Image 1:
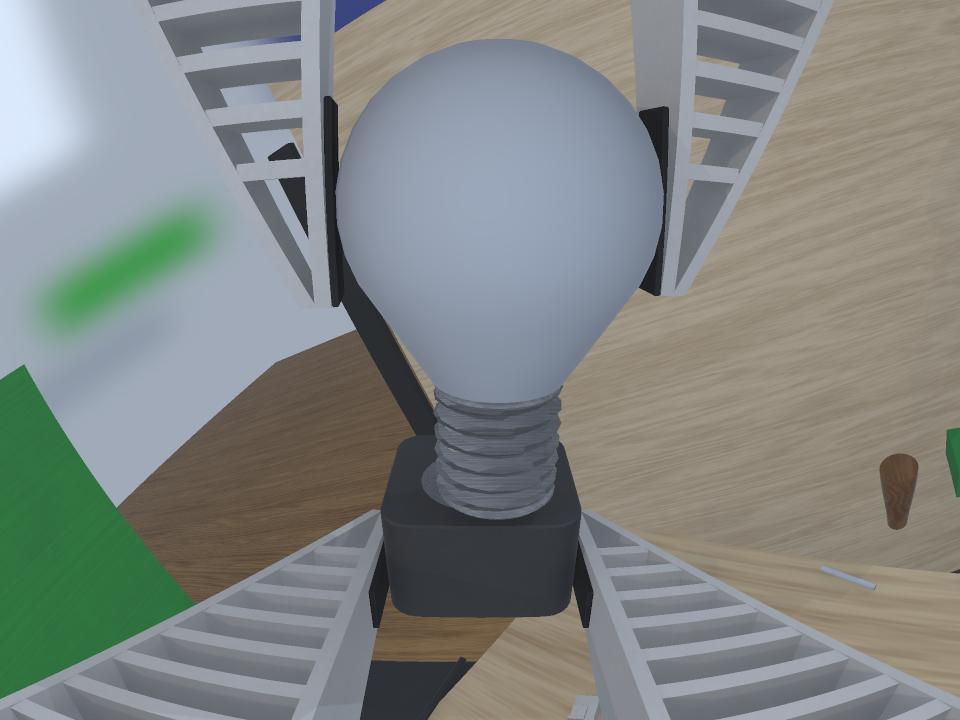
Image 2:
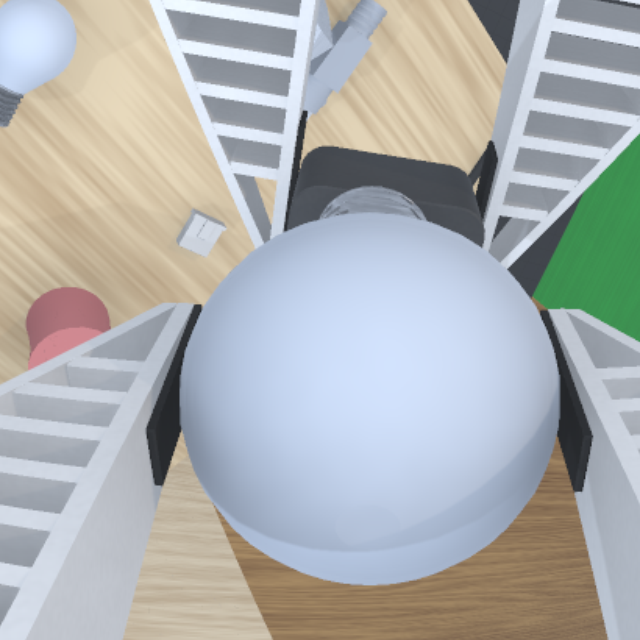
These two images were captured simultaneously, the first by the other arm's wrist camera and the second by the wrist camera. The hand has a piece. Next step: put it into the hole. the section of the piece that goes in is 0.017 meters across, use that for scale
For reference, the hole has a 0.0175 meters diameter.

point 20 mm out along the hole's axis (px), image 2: [382, 345]
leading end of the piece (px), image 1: [496, 487]
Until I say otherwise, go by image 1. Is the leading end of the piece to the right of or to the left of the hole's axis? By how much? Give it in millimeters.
right, 2.8 mm
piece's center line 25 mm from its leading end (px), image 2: [370, 327]
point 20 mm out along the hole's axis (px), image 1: [477, 357]
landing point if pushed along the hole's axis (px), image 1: [496, 504]
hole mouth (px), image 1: [477, 478]
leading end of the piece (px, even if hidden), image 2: [372, 237]
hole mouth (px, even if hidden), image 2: [382, 274]
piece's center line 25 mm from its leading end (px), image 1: [498, 315]
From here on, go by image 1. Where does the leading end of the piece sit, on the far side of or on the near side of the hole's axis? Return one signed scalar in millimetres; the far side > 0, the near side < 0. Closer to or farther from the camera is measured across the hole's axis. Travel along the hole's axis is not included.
-7.1
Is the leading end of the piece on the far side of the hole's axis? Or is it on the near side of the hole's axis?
near side
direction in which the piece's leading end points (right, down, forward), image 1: [0.00, 0.95, 0.33]
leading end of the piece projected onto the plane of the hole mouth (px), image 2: [372, 229]
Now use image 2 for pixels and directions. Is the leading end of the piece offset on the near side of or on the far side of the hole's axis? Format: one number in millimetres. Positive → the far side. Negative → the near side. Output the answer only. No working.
-7.4
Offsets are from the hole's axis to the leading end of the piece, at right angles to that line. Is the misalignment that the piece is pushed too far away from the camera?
No
